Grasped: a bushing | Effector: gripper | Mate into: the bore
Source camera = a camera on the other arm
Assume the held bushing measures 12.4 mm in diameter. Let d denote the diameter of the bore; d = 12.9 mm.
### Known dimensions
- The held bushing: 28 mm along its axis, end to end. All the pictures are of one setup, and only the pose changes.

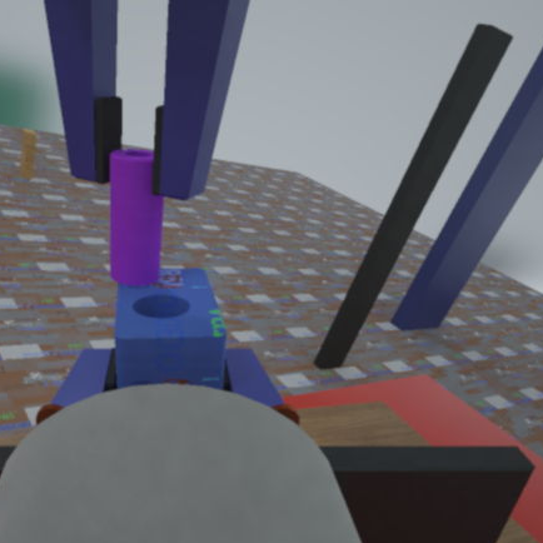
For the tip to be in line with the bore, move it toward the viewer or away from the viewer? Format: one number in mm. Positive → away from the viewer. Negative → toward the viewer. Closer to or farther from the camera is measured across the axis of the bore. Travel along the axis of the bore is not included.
-17.5
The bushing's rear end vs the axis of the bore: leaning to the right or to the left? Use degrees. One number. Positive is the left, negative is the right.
-3.7
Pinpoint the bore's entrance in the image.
[161, 305]
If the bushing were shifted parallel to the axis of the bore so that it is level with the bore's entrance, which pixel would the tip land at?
[134, 278]

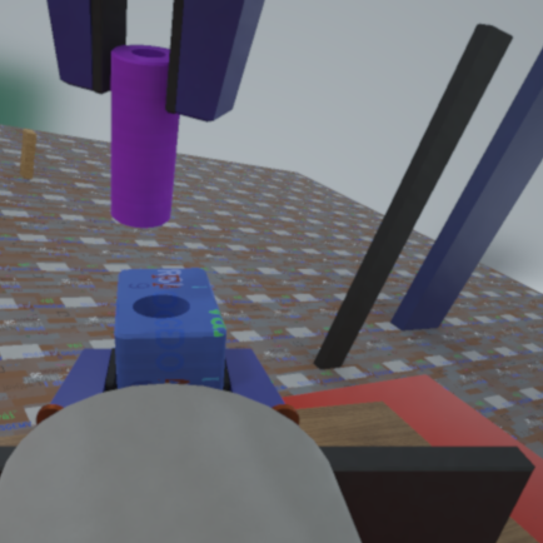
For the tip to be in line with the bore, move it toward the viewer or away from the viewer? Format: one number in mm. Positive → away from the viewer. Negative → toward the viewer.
-2.4
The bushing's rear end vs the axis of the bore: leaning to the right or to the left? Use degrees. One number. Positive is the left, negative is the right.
-4.4
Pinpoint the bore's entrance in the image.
[161, 305]
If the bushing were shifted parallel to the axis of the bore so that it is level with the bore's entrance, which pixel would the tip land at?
[143, 301]

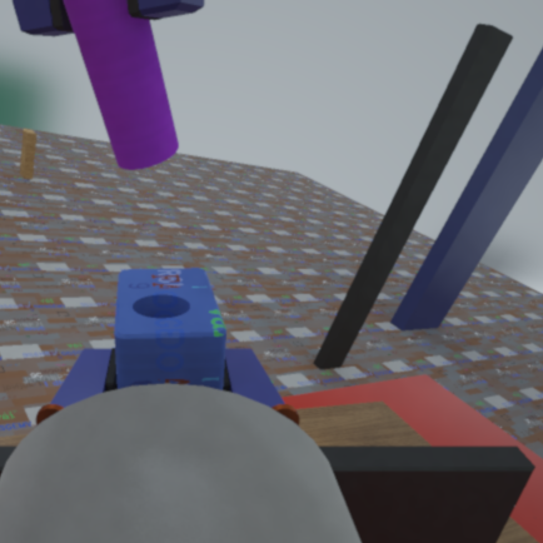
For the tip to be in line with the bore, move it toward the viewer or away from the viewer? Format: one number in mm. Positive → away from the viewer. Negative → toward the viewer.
-1.3
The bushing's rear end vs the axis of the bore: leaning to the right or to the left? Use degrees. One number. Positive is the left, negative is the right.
+14.7
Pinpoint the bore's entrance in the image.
[161, 305]
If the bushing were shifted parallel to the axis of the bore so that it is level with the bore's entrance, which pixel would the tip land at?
[150, 303]

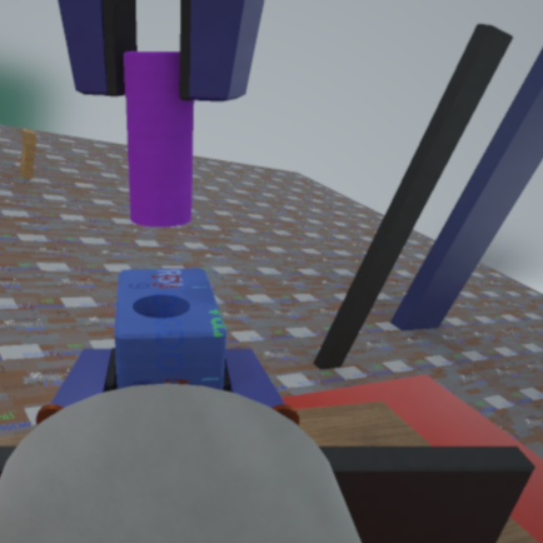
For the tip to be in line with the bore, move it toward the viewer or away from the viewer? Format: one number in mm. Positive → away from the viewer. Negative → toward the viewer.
+0.1
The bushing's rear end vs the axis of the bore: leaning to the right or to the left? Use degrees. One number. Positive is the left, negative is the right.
0.0
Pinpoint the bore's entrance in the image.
[161, 305]
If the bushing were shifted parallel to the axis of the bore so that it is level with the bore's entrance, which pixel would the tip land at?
[161, 306]
